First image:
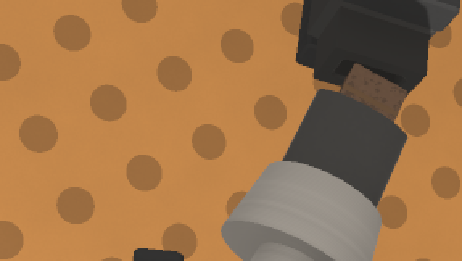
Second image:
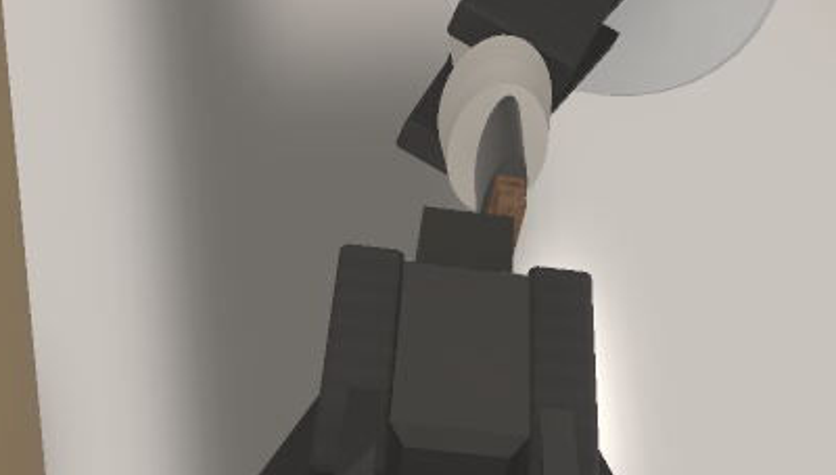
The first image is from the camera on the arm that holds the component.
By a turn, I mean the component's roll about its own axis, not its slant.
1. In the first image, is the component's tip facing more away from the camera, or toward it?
away
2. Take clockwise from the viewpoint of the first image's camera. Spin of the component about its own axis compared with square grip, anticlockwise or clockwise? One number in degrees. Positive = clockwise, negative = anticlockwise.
9
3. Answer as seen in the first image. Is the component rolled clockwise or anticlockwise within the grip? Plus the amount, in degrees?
clockwise, 9°
